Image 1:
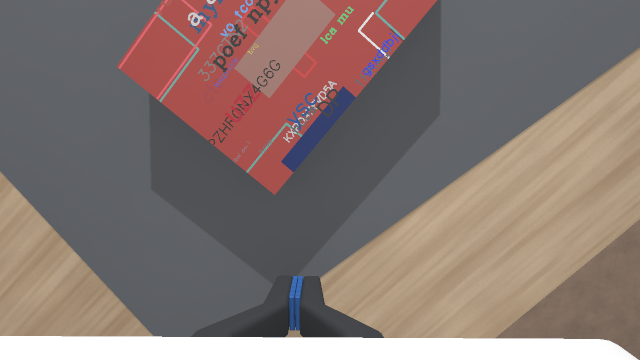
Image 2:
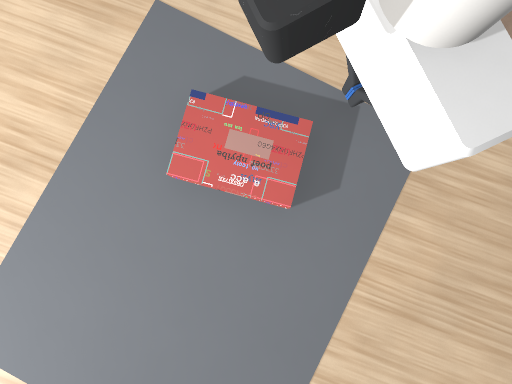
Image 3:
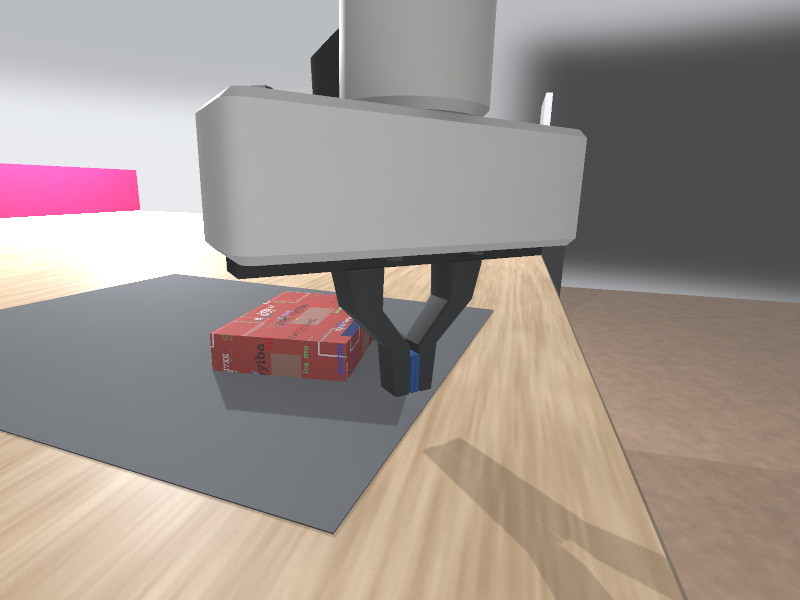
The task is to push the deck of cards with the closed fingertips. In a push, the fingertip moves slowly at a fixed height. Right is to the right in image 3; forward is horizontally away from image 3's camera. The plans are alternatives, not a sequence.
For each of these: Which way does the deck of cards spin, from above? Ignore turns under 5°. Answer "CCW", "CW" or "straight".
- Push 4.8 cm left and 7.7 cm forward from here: CW
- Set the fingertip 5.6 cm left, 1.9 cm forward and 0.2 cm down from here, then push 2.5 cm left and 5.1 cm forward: CW
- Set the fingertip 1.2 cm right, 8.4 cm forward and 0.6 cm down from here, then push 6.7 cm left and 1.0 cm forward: CCW
